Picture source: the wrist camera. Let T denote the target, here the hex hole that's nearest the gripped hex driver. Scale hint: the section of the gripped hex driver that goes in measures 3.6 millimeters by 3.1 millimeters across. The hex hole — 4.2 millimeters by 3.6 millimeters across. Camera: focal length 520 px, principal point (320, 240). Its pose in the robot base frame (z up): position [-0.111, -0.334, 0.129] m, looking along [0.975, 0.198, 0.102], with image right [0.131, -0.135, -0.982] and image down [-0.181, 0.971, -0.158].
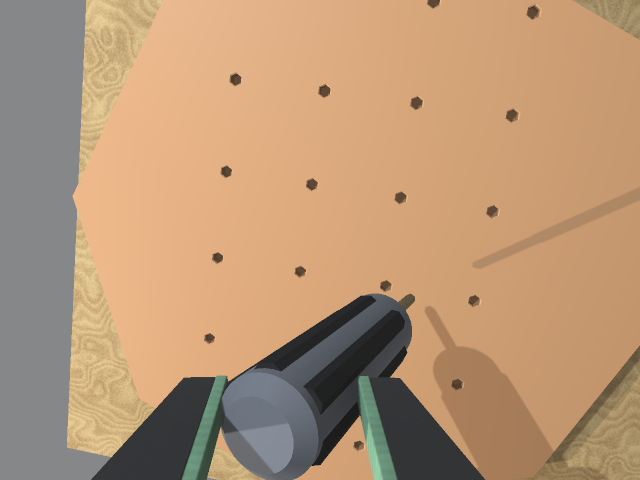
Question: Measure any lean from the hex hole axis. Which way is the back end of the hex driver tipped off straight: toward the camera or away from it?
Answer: The back end is tipped toward the camera.
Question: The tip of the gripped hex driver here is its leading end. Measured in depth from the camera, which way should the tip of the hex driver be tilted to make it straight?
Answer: Toward the camera
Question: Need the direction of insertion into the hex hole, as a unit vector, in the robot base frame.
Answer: [1.00, 0.00, 0.00]
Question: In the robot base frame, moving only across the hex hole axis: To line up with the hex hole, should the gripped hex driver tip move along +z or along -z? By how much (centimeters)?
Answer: +z, 0.8 cm
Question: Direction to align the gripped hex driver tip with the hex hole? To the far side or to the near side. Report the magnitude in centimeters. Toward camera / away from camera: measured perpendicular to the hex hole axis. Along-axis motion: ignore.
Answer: near side, 0.2 cm
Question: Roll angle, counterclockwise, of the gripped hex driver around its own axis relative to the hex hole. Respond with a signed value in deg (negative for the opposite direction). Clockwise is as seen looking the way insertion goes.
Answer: 6.6
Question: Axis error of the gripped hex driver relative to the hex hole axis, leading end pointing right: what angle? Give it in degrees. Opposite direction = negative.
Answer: 16.5
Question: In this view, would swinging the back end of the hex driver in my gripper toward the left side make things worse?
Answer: Yes
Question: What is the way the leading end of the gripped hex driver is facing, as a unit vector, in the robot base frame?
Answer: [0.96, 0.00, -0.29]
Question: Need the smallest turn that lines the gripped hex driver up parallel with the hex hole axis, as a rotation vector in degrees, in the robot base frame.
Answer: [0, -17, 0]
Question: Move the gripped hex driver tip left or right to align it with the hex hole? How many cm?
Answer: left, 0.8 cm
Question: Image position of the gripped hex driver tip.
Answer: (410, 298)
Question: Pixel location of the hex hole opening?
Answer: (386, 286)
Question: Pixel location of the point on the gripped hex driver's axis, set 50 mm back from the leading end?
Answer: (360, 343)
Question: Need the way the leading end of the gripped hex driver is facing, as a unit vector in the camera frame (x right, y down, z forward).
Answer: [0.41, -0.13, 0.90]
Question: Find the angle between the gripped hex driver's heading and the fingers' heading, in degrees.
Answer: 26.8°
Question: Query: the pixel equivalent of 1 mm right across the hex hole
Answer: 2.8
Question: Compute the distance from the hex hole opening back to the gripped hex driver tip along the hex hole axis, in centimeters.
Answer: 1.1 cm
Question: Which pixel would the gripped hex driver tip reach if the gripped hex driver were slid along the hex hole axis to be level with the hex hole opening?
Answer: (409, 289)
